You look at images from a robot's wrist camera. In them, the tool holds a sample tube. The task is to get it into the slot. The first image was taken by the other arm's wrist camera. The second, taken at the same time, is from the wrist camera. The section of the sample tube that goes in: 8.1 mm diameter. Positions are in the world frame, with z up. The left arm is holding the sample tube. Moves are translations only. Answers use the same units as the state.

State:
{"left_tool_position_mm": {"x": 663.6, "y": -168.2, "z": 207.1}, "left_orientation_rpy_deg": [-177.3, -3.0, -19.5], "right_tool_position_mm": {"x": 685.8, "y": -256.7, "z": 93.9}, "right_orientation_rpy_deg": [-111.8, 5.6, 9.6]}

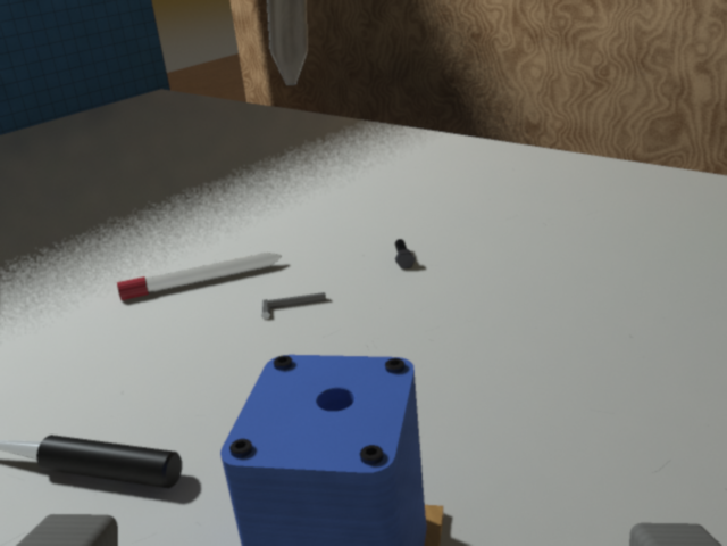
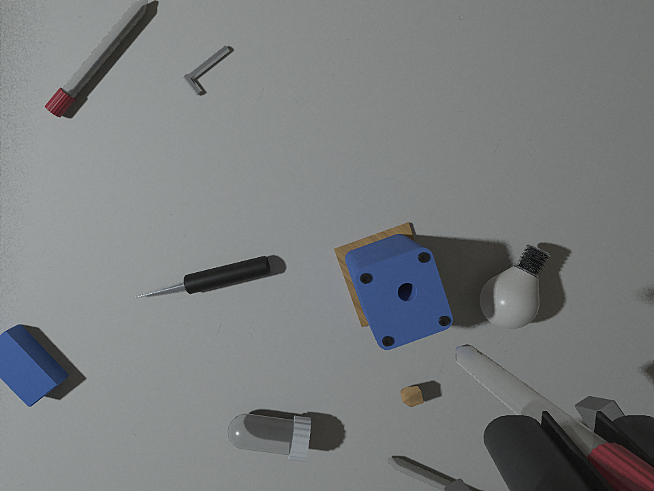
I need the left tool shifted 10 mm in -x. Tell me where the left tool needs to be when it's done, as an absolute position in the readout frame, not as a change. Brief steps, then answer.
Now at {"x": 663.6, "y": -168.2, "z": 207.1}
Move by {"x": -10.0, "y": 0.0, "z": 0.0}
x: 663.6 - 10.0 = 653.6
y: -168.2 + 0.0 = -168.2
z: 207.1 + 0.0 = 207.1
Answer: {"x": 653.6, "y": -168.2, "z": 207.1}

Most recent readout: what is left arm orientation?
[-177.3, -3.0, -19.5]
